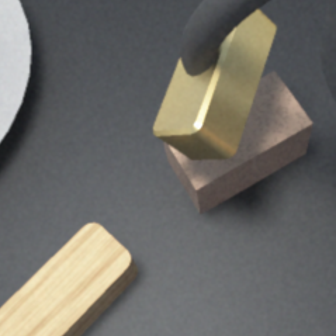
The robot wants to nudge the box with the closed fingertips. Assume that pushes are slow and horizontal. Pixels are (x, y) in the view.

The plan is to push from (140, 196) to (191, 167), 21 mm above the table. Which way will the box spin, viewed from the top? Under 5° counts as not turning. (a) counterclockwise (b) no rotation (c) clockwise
b
